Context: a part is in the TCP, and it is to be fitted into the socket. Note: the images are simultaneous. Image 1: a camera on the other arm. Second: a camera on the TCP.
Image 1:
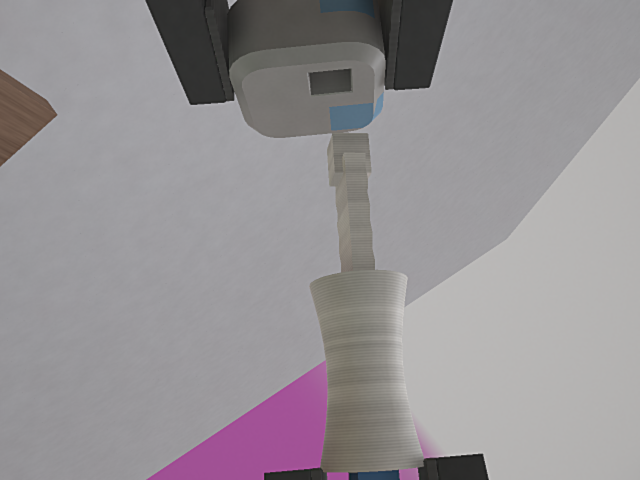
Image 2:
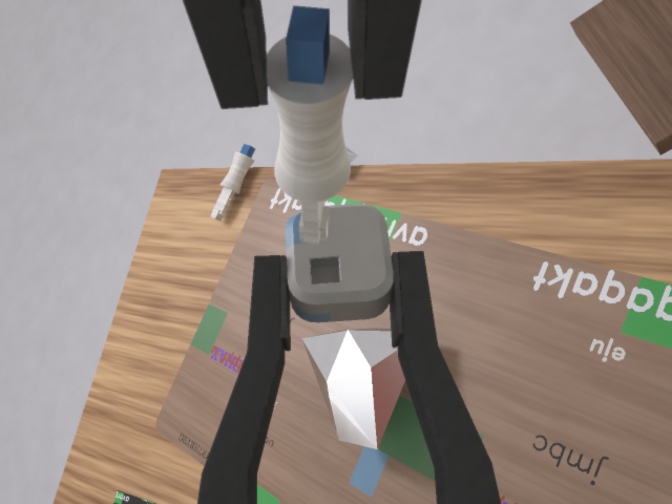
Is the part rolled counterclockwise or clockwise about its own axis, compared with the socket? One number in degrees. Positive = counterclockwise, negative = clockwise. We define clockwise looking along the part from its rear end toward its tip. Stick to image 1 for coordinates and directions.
-10.9

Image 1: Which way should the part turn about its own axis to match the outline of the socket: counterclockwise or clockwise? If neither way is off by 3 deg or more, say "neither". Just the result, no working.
counterclockwise

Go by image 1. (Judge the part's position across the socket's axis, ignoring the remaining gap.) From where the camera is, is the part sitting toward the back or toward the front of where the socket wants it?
back

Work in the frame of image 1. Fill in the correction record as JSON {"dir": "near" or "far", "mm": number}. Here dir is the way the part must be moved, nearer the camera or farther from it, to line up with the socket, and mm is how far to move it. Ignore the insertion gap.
{"dir": "near", "mm": 7.2}

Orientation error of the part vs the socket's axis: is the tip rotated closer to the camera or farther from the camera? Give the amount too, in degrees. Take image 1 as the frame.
closer, 1.8 deg

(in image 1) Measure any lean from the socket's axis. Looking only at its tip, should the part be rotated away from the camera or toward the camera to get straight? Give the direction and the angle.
Away from the camera, 1.8°

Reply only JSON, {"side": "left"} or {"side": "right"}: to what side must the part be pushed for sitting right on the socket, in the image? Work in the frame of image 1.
{"side": "left"}

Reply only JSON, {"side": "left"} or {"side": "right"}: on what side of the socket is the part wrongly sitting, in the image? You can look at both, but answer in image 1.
{"side": "right"}

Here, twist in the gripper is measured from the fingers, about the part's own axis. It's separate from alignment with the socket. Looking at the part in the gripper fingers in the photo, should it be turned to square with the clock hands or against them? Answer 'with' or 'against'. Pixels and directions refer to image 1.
against

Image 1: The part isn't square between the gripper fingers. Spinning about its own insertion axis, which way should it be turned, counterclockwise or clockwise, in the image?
counterclockwise

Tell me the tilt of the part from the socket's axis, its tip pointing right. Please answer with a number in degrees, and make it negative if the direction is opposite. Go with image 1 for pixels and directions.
1.0

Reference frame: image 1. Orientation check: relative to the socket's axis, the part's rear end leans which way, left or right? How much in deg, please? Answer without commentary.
left, 1.0 deg
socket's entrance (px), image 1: (330, 83)
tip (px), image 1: (347, 140)
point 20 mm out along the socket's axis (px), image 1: (338, 172)
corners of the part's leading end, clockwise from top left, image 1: (331, 132), (368, 132), (361, 148), (326, 147)
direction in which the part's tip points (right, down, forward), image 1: [-0.06, -0.96, 0.28]
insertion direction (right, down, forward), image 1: [-0.07, -0.95, 0.32]
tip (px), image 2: (314, 233)
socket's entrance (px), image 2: (325, 270)
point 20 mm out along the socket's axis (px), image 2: (323, 236)
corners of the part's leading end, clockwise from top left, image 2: (303, 221), (329, 224), (326, 245), (300, 243)
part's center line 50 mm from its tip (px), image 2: (311, 115)
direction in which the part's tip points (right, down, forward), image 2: [-0.01, 0.51, 0.86]
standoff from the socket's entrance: 9.7 mm
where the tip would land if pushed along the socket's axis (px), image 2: (315, 249)
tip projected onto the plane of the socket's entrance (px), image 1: (343, 100)

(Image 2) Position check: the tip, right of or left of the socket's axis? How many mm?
left, 2.4 mm

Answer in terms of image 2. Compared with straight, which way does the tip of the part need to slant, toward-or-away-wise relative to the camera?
Away from the camera

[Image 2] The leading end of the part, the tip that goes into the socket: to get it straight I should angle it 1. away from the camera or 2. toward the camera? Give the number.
1

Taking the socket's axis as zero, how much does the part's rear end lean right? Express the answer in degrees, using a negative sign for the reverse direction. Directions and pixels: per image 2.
0.9
